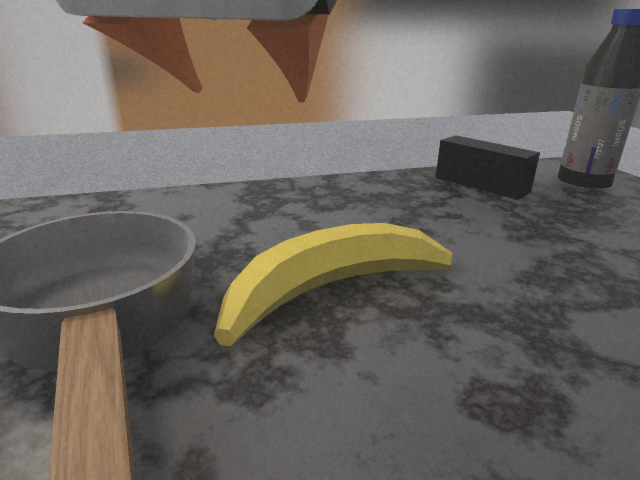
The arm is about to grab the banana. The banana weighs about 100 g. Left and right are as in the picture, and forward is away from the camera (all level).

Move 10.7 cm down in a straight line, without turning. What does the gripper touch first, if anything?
The pan
